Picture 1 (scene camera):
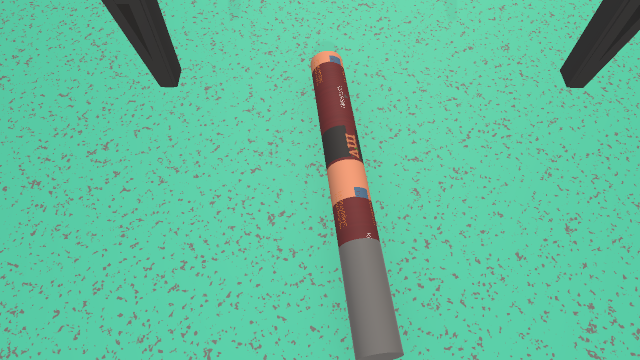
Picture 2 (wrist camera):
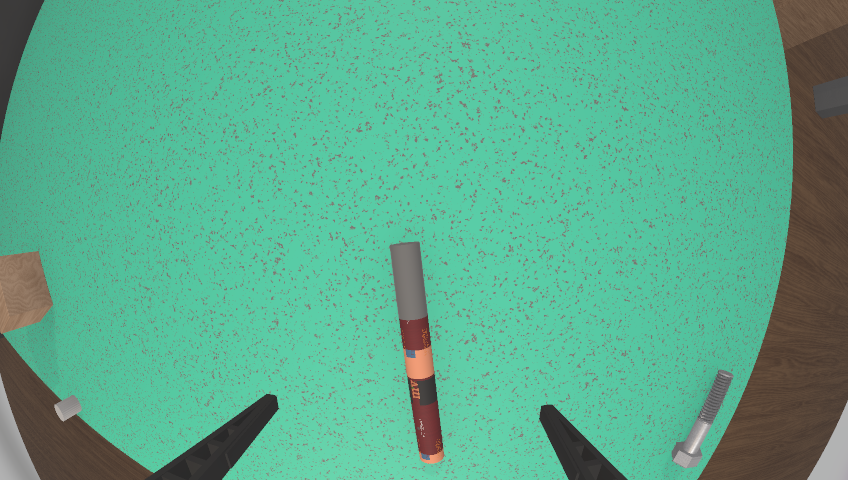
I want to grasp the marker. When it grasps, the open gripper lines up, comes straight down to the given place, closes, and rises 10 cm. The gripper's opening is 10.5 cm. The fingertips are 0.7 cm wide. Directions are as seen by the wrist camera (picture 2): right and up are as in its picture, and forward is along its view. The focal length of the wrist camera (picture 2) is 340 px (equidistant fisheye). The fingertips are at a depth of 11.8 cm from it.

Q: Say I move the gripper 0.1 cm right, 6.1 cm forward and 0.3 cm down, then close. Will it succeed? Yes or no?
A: No
